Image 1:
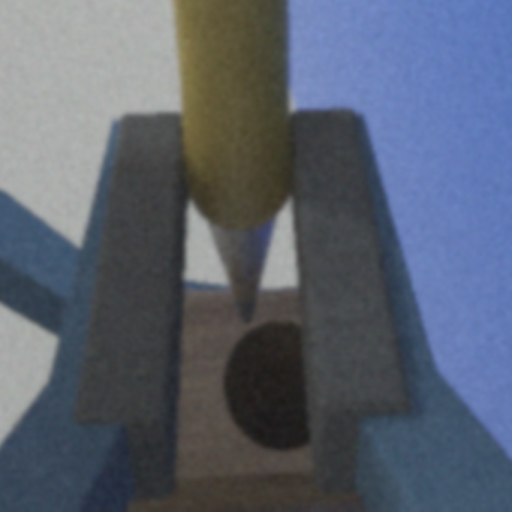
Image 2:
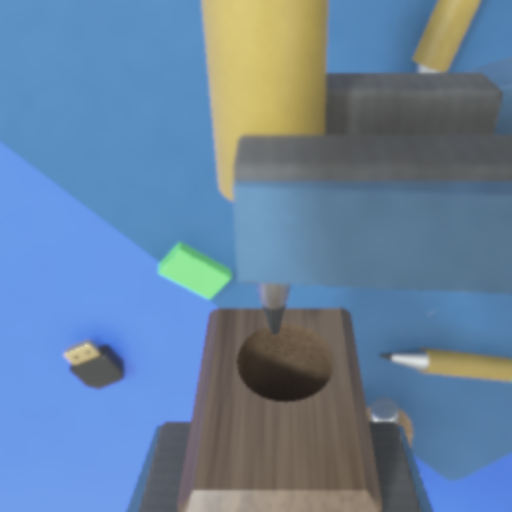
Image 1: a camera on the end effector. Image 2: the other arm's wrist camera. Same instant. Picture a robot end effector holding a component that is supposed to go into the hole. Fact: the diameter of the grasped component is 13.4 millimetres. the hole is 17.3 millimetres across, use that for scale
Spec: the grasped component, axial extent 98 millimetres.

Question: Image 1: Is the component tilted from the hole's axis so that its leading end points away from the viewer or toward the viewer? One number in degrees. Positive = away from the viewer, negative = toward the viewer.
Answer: -1
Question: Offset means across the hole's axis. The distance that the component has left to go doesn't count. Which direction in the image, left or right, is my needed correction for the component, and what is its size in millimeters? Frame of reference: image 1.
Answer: Right, 4.7 mm
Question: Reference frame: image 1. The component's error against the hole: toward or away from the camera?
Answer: Away
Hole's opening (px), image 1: [281, 381]
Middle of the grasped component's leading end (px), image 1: [247, 319]
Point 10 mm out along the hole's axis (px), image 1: [280, 339]
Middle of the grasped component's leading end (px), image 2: [274, 331]
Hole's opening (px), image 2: [285, 359]
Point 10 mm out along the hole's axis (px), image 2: [285, 319]
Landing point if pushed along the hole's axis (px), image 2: [275, 382]
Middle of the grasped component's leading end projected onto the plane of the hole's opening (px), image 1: [249, 369]
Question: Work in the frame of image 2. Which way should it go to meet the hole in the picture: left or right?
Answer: Right
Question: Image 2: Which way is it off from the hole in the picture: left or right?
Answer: Left
